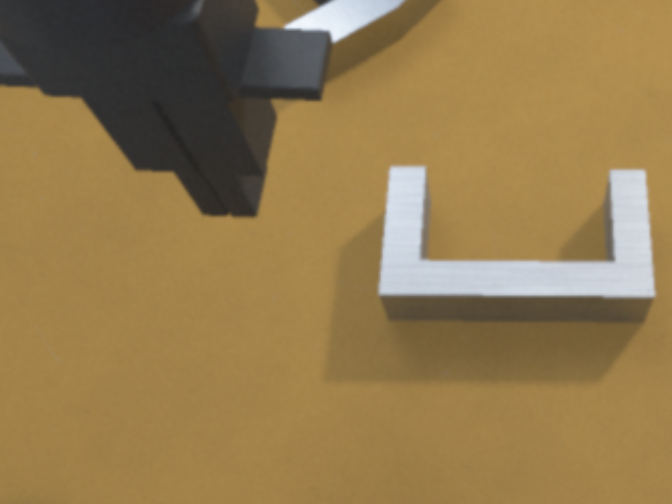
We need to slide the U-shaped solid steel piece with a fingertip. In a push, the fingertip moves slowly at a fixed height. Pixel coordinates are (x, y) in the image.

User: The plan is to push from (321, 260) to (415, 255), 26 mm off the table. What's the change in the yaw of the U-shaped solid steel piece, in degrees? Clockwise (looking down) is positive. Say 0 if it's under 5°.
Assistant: 0
